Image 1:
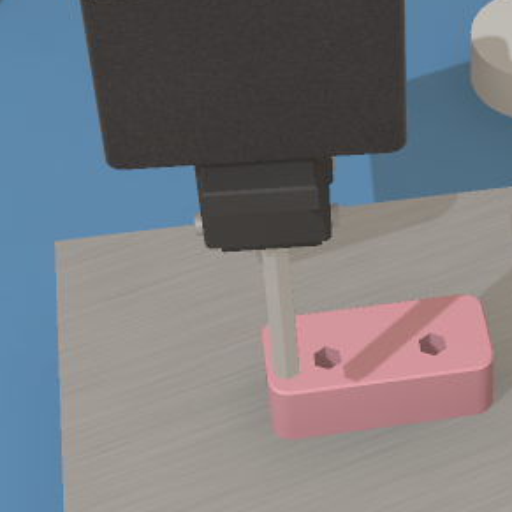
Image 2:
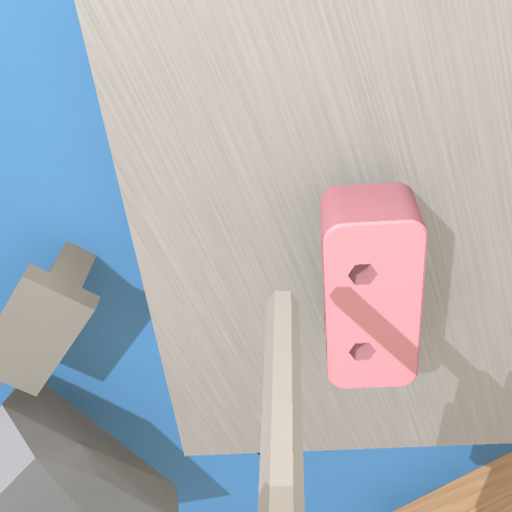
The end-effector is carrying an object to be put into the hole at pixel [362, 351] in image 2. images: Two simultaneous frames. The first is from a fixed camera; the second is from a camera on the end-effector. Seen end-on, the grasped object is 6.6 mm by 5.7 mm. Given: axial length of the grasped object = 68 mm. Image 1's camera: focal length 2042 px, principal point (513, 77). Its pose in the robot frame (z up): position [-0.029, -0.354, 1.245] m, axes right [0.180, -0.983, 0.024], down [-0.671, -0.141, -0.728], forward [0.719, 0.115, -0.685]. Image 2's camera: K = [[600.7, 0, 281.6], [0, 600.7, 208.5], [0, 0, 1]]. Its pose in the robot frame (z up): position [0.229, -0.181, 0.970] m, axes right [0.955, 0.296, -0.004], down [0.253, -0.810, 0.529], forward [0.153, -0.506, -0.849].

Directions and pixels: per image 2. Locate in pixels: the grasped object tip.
(282, 300)

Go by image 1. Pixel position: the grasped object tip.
(286, 369)

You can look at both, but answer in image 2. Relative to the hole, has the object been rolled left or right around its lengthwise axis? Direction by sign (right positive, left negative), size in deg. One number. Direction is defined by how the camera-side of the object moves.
4

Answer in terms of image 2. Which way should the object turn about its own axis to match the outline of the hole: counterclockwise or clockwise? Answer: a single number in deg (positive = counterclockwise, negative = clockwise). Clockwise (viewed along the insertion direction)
4

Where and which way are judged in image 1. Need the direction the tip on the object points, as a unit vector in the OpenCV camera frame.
[-0.02, 0.73, 0.69]

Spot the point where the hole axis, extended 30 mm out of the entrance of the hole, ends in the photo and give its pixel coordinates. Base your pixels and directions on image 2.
(377, 450)

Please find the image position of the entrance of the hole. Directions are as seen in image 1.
(432, 344)

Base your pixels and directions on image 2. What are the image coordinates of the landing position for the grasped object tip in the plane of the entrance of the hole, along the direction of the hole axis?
(283, 242)

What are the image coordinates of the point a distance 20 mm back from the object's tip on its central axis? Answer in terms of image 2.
(282, 374)

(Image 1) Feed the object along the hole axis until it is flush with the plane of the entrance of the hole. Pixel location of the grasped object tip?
(291, 425)

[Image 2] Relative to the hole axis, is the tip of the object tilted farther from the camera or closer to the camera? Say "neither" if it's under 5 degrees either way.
neither

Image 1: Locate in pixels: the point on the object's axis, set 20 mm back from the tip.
(281, 313)

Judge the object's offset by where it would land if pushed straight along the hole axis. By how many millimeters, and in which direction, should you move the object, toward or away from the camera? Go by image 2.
37.2 mm away from the camera

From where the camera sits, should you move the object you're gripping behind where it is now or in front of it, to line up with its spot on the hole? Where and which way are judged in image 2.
Behind

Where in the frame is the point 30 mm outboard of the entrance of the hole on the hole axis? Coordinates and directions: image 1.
(432, 262)
